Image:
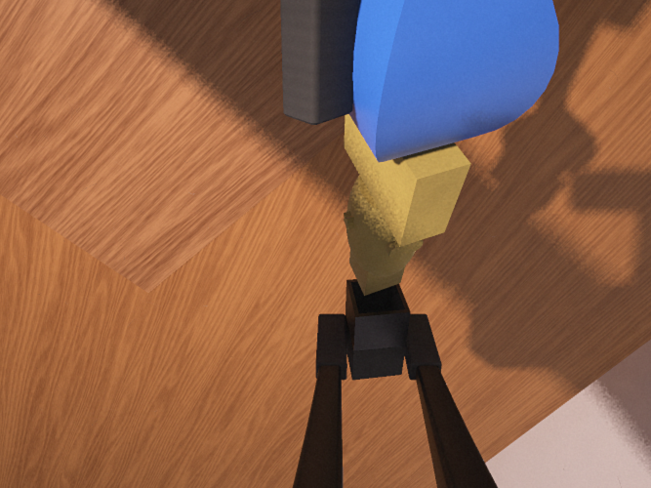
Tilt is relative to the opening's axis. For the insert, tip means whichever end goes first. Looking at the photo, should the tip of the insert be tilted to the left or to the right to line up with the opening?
To the right.
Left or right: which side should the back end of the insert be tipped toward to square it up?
Left
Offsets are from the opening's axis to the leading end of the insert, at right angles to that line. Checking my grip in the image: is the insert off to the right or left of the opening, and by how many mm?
Left, 1.6 mm
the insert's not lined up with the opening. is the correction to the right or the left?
to the right
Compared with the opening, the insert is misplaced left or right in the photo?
Left
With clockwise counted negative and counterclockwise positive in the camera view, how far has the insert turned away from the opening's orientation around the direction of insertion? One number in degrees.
+13°
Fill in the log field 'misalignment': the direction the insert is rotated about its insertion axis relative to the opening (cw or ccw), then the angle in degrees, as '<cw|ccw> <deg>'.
ccw 13
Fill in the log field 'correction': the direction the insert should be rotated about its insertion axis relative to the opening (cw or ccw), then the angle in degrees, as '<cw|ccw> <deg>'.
cw 13
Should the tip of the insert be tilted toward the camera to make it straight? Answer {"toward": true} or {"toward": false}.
{"toward": true}
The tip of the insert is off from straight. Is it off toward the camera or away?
away
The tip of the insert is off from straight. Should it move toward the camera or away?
toward
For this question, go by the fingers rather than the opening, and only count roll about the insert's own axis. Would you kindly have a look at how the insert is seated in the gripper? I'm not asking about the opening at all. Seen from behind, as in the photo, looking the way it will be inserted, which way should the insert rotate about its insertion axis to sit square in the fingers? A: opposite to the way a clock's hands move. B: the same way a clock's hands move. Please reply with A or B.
A
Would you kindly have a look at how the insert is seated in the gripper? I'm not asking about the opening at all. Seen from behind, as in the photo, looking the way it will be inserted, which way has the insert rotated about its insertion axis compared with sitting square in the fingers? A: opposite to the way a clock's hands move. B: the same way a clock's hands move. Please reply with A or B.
B
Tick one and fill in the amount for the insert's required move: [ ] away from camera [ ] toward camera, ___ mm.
Toward camera, 7.1 mm
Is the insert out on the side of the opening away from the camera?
Yes
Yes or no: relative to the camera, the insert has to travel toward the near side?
Yes
